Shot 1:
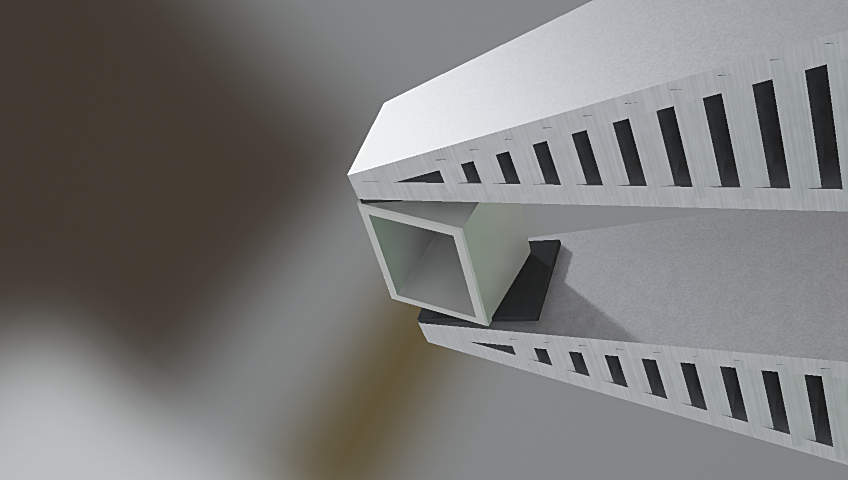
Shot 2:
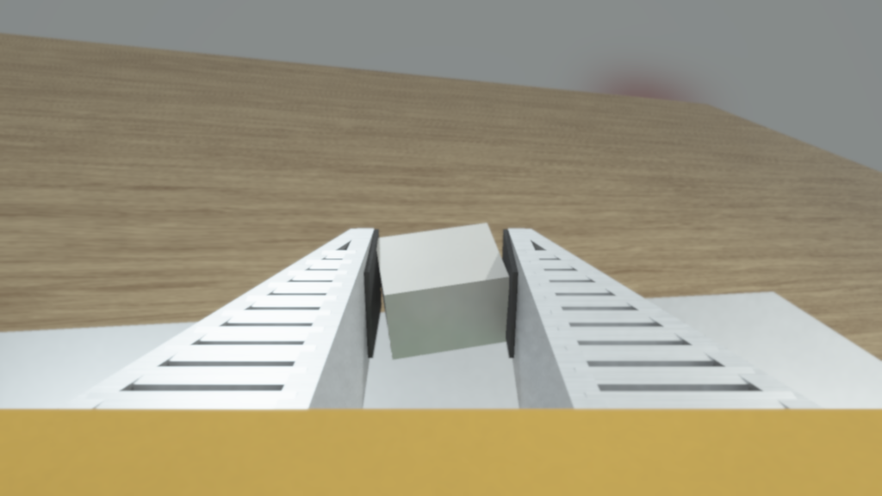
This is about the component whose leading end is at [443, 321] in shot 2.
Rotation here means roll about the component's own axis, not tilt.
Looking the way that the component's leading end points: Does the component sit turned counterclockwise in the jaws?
yes
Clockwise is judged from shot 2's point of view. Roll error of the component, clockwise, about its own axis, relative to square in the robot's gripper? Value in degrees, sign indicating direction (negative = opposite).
-10
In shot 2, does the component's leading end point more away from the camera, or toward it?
away
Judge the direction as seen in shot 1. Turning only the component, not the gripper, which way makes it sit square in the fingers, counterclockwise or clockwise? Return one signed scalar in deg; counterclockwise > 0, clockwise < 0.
10
